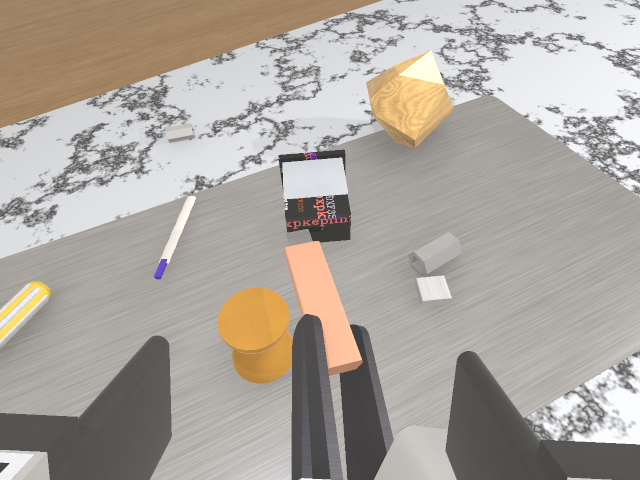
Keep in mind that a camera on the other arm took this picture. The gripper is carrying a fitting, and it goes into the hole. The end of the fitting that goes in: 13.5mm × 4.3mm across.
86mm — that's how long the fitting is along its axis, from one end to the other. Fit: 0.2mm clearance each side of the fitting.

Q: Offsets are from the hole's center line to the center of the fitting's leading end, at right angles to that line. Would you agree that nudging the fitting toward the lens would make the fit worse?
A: Yes
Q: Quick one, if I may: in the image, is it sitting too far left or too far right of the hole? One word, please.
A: left
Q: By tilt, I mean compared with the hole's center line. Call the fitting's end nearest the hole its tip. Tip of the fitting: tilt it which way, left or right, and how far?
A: 11° to the right
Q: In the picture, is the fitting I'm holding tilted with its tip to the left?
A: Yes
